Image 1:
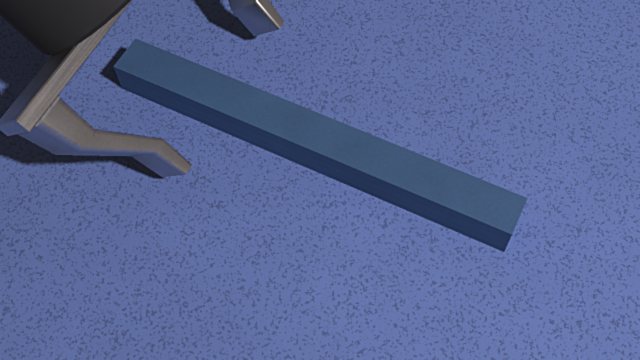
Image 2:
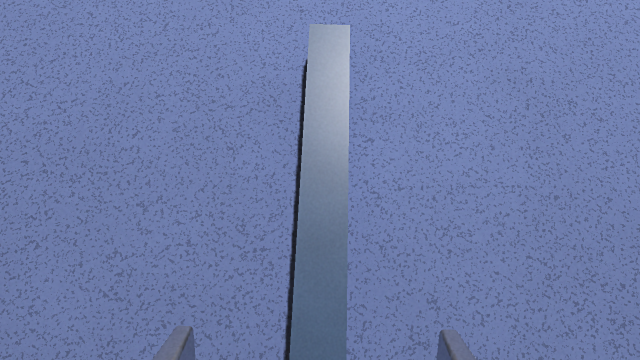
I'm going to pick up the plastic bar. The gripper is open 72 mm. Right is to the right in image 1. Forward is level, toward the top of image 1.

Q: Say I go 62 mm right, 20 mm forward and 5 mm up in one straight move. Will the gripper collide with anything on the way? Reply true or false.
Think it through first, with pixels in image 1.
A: Path of the gripper's tip: (225, 95) to (376, 45)
Height above the table: 13 mm to 18 mm
After 39 mm, a finger hits the plastic bar at (272, 133).
Answer: true
